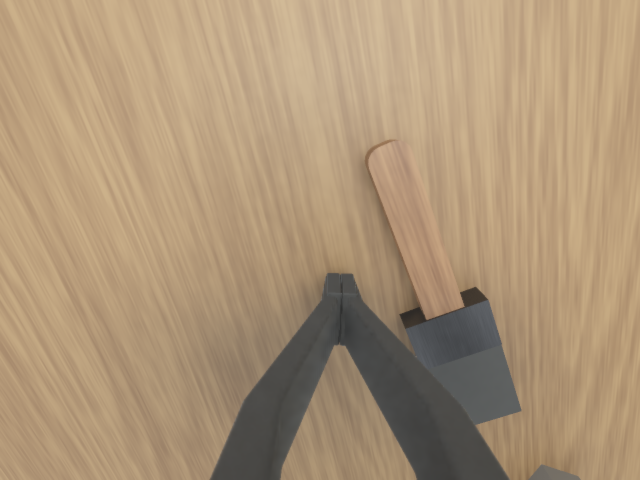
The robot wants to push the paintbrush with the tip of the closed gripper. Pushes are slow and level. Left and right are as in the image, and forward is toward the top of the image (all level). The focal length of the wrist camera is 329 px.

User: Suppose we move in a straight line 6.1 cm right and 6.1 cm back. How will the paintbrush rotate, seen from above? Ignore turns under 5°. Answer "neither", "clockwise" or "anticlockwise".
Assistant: anticlockwise
